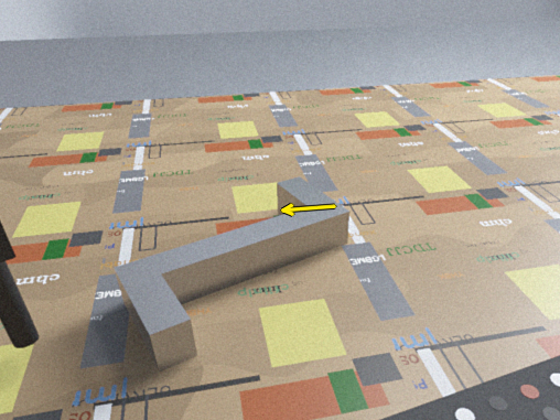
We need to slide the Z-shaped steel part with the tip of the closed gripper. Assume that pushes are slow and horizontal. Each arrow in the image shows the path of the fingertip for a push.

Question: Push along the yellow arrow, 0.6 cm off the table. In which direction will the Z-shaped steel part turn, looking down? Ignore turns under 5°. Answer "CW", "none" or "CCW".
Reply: CCW
